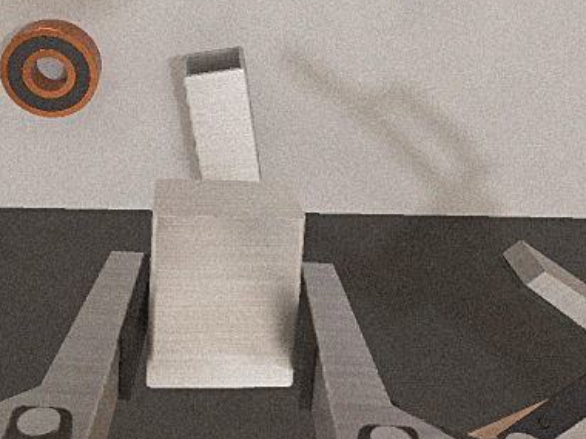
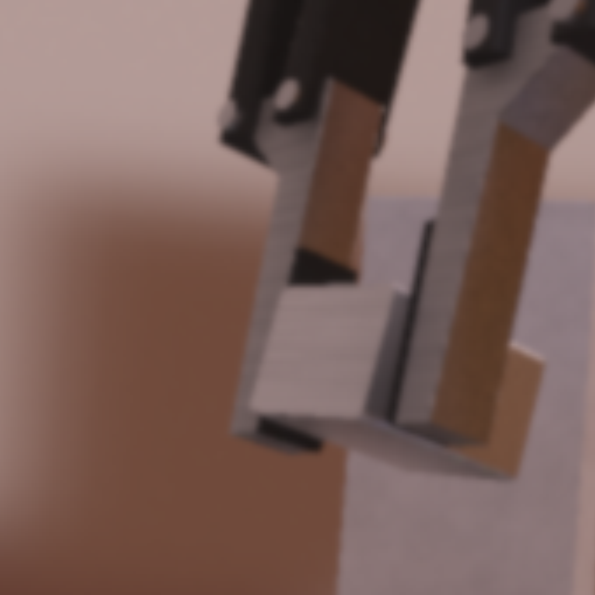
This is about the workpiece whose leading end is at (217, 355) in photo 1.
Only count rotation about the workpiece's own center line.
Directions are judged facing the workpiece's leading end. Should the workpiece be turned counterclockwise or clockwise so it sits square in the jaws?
Counterclockwise

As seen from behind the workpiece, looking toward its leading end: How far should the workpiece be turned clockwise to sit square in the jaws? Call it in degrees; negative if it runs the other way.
5
